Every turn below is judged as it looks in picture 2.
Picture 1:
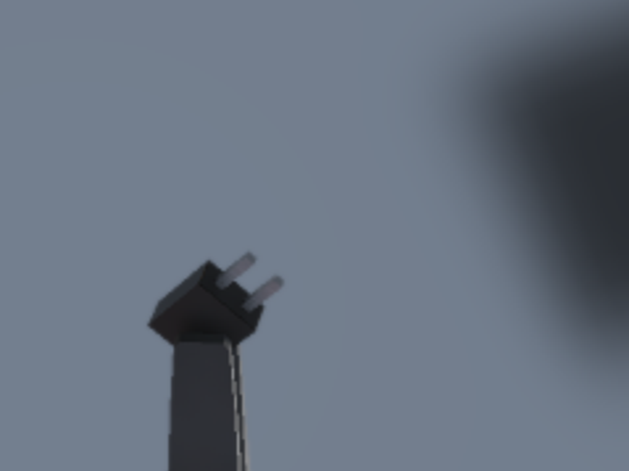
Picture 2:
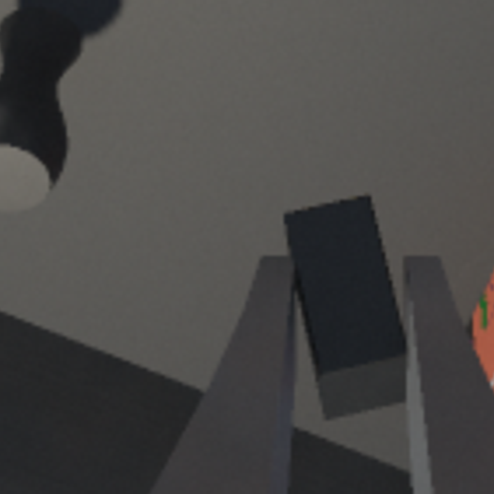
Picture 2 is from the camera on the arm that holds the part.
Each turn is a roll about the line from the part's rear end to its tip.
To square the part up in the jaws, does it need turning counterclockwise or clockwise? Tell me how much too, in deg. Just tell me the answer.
Clockwise, 13°
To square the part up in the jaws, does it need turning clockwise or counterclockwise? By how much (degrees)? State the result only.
Clockwise, 13°
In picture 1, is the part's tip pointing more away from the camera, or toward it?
Toward
